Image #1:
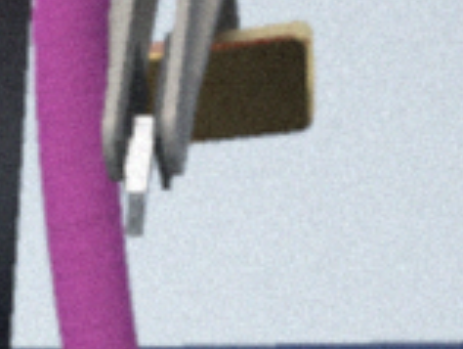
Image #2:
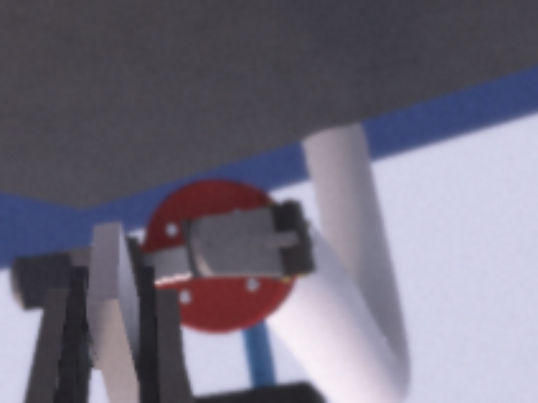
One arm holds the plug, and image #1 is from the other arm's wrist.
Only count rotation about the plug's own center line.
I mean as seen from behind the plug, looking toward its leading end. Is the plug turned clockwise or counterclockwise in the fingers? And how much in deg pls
Counterclockwise, 11°
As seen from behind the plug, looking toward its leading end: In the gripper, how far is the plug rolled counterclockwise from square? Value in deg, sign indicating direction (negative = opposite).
11
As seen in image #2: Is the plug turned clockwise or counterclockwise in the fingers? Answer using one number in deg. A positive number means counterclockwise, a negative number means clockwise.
11
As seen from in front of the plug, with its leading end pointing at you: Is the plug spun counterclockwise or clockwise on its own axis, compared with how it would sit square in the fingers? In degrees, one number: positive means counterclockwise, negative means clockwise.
-11
